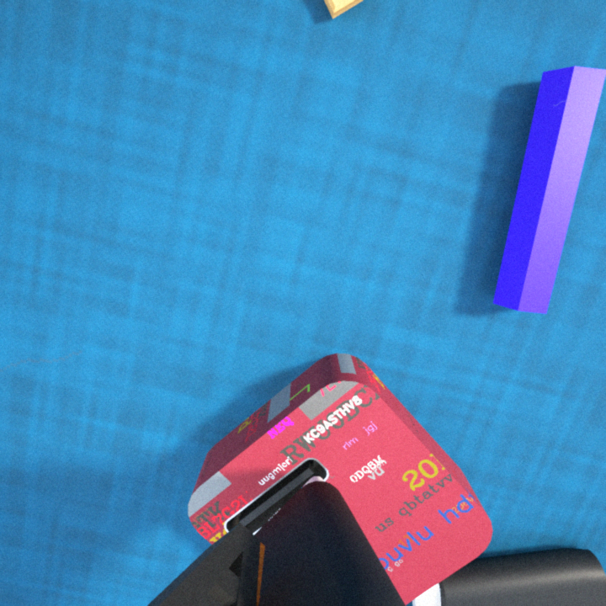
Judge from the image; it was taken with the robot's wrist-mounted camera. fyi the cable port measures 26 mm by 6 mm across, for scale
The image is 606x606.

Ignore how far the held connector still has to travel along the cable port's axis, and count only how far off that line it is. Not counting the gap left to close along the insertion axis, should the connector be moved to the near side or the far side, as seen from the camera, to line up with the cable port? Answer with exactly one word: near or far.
near
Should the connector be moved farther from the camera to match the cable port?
No
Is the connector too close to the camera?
No.
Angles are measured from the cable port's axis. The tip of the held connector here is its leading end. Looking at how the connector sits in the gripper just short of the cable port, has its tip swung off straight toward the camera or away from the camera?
Its tip has swung 19° away from the camera.
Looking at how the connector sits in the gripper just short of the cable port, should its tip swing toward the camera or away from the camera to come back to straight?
Its tip should swing 19° toward the camera.
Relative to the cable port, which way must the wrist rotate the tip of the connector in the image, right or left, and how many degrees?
Right, 5 degrees
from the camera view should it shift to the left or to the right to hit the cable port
to the left
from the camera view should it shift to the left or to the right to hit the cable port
to the left
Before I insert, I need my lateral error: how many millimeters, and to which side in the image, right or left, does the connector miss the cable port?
1.2 mm, right
